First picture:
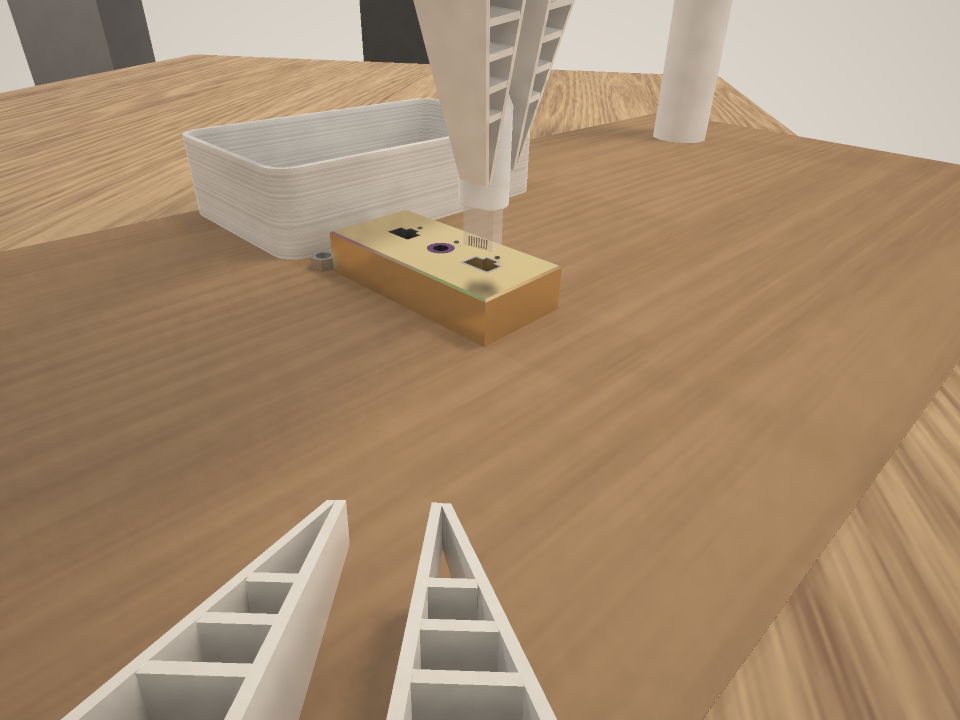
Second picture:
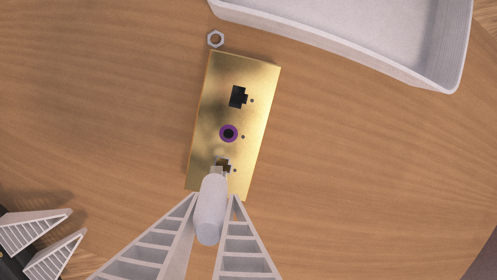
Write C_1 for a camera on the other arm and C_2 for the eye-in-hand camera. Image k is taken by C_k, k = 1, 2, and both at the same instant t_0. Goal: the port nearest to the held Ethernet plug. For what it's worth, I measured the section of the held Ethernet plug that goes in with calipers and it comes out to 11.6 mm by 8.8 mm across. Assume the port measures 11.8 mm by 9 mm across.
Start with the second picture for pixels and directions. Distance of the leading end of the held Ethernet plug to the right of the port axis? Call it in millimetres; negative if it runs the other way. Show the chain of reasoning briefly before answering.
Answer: Leading end at (217, 175), port at (221, 167)
Gap along the axis ≈ 7.9 mm
Pushed straight in, it lands at (218, 169)
Its miss has a component of 2.5 px to the left
Scale that way ≈ 1.68 px/mm
Offset = 2.5 / 1.68 = 1.5 mm
Answer: -1.5

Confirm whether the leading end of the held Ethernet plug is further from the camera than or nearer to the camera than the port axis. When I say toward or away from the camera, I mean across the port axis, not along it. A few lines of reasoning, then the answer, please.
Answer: The second picture: leading end at (217, 175), port at (221, 167)
The first picture: leading end at (482, 245), port at (481, 264)
Let g be the gap along the axis, d the offset away from the second picture's camera, and s the offset to the right in the second picture
s ≈ -1.5 mm
In the second picture it looks 4.6 mm out along the axis: 0.41 g + 0.91 d + 0.01 s = 4.6
In the first picture it looks 6.5 mm out along the axis: 0.92 g - 0.25 d + 0.3 s = 6.5
Solving: g = 8.0 mm, d = 1.5 mm
Answer: further

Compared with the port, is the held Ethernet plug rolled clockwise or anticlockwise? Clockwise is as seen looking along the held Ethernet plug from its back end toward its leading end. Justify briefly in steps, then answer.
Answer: Across its leading end, its midline runs from (209, 175) to (224, 175)
Matched to the port, that would run from (209, 173) to (224, 176)
So it's rolled about 13° anticlockwise
Answer: anticlockwise
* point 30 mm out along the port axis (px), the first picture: (483, 181)
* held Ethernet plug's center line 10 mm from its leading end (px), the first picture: (483, 218)
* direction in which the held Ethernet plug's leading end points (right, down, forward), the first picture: [-0.03, 0.85, 0.53]
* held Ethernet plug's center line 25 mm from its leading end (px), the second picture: (213, 198)
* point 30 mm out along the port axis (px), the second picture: (217, 192)
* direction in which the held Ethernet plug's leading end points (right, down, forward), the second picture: [-0.05, -0.30, 0.95]
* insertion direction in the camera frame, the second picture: [-0.05, -0.29, 0.96]
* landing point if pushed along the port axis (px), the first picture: (481, 266)
